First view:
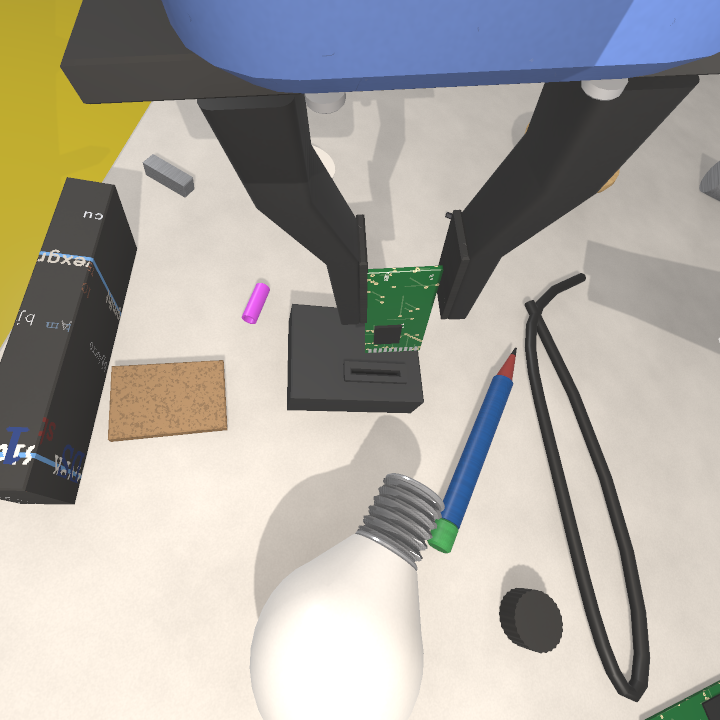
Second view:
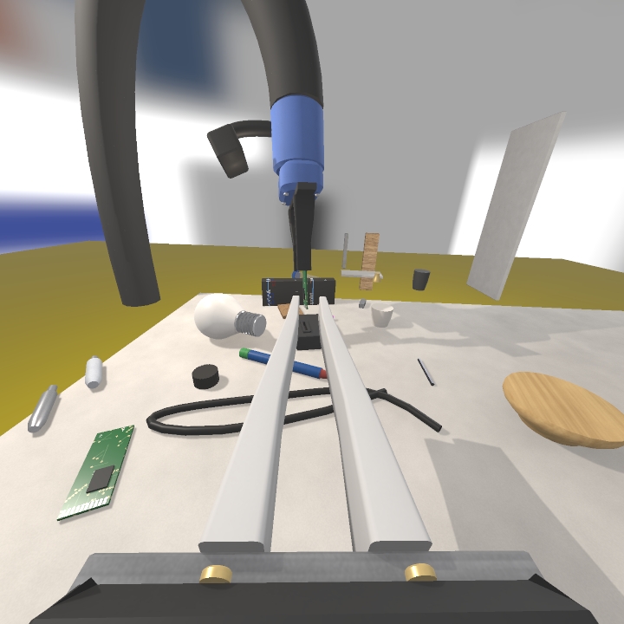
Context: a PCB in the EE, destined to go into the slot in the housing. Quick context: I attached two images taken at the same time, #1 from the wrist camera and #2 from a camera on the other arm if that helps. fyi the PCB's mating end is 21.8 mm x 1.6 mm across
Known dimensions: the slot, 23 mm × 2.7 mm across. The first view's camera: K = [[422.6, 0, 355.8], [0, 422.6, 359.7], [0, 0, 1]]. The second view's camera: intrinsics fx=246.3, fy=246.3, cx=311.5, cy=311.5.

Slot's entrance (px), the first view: (376, 371)
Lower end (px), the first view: (392, 350)
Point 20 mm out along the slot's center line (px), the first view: (390, 353)
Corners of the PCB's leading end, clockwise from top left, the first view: (364, 349), (419, 346), (419, 350), (365, 353)
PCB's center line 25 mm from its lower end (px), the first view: (396, 320)
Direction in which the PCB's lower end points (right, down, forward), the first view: [0.02, 0.39, 0.92]
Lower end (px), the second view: (305, 308)
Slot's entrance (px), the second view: (305, 325)
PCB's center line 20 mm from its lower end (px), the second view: (305, 291)
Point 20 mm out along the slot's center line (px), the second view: (305, 310)
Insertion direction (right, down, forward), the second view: [-0.03, 0.92, 0.40]
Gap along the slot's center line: 22.9 mm
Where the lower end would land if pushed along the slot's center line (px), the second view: (305, 325)
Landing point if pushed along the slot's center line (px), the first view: (376, 371)
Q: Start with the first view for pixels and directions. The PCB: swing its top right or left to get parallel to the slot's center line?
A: Right
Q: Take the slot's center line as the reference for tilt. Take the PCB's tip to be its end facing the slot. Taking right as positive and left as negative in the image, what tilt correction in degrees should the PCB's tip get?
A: -15°
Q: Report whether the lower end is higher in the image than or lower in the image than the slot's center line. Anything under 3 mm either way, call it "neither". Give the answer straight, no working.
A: neither
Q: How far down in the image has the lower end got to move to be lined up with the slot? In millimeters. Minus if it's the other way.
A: 0.1
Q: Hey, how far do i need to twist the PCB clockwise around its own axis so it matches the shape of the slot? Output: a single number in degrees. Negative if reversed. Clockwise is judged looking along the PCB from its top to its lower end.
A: 0
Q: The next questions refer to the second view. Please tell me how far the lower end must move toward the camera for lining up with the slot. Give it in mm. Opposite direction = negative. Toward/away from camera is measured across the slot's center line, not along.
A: 0.2
